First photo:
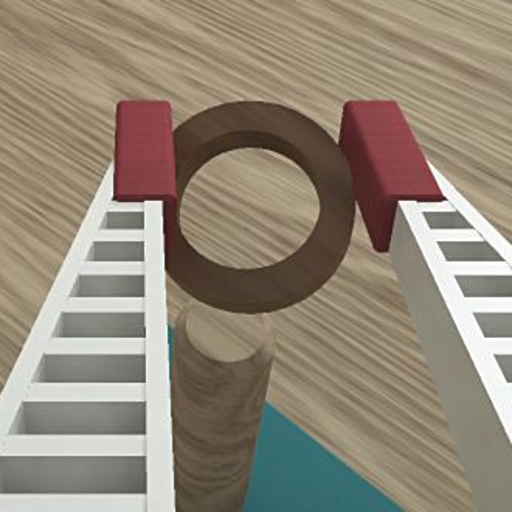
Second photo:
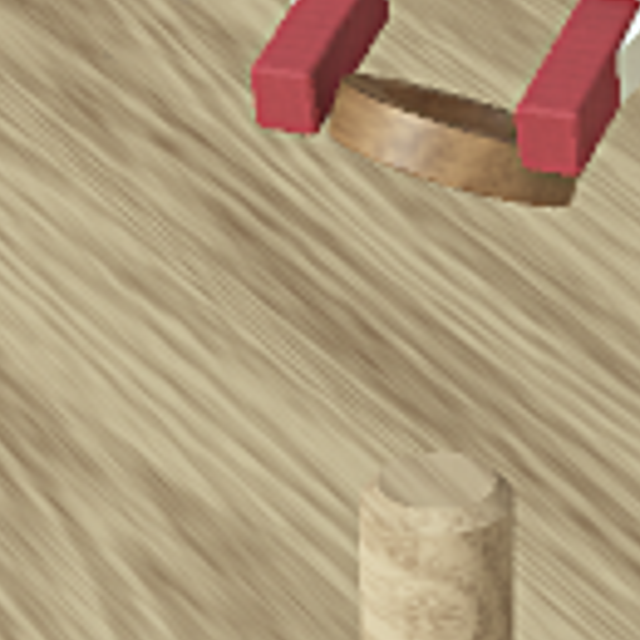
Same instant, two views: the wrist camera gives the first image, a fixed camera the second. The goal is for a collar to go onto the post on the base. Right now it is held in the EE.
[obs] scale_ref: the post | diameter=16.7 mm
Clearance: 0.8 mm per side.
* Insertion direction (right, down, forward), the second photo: [0.02, 0.85, 0.52]
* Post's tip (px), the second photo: (436, 480)
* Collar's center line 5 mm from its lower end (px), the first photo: (246, 199)
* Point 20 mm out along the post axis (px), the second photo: (433, 313)
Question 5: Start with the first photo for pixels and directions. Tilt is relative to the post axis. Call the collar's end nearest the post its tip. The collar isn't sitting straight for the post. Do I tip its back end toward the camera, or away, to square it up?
Away
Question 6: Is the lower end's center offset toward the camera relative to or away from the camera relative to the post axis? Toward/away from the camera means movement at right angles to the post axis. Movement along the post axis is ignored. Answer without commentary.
Toward
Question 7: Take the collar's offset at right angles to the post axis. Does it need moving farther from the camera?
Yes.
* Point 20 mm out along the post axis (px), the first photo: (235, 248)
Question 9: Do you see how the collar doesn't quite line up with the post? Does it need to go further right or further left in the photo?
It needs to go further left.
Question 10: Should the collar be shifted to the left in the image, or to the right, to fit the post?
It should be shifted to the left.
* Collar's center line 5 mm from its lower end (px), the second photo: (462, 121)
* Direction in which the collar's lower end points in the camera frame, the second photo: [-0.28, 0.93, 0.25]
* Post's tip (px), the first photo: (225, 326)
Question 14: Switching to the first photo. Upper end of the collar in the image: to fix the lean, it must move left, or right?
right
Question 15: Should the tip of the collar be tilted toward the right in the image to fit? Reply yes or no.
no
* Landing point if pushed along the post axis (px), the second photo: (452, 456)
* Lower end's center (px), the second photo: (448, 167)
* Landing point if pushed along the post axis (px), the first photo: (230, 357)
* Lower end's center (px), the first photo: (249, 212)
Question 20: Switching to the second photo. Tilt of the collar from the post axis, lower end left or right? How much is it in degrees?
17° left
